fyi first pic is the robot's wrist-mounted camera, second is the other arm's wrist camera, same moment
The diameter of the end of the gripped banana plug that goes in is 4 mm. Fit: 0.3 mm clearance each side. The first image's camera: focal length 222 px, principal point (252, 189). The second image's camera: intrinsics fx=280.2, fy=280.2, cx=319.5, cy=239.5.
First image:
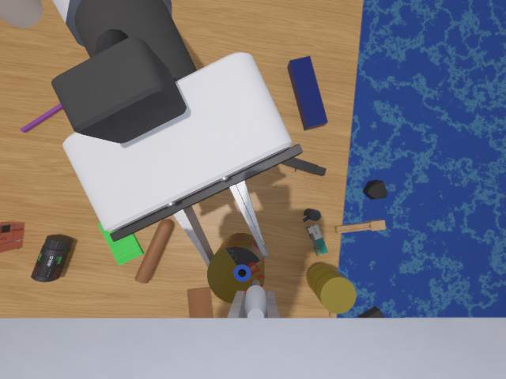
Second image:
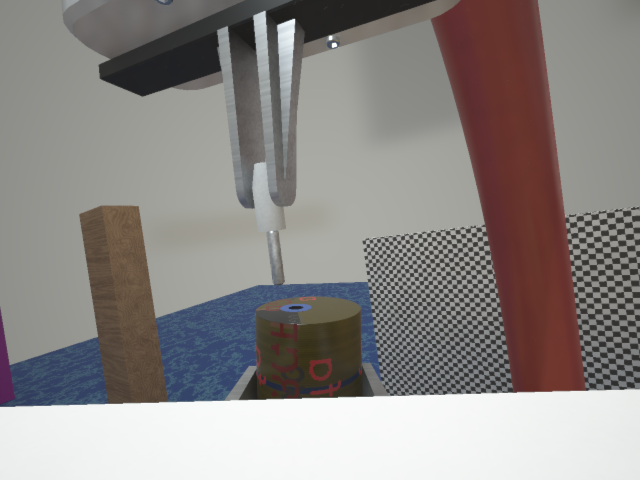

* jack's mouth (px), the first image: (242, 273)
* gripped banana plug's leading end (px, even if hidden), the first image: (255, 283)
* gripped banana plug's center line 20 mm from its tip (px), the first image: (255, 297)
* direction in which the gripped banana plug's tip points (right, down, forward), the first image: [0.01, 0.11, 0.99]
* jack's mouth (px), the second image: (296, 307)
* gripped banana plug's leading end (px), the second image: (279, 284)
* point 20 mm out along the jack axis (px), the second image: (294, 243)
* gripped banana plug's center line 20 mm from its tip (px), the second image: (271, 223)
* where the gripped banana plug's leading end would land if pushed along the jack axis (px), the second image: (279, 303)
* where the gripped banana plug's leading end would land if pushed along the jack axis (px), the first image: (256, 277)
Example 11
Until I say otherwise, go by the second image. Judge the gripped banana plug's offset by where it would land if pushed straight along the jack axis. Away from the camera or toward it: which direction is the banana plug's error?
Away from the camera.
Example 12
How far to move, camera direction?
6.2 mm toward the camera.
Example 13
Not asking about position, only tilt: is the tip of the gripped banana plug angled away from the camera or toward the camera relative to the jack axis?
away
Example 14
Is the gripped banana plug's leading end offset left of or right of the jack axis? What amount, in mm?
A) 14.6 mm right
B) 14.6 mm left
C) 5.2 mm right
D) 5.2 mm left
D
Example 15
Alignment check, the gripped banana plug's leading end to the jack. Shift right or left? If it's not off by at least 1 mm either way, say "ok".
right
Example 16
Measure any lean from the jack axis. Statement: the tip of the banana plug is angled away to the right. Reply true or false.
true
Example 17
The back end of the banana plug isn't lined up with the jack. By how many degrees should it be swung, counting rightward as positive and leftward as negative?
+5.5°
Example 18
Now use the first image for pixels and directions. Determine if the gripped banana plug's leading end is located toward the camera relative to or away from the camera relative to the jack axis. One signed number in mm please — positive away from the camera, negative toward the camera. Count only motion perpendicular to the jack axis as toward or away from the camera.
1.5
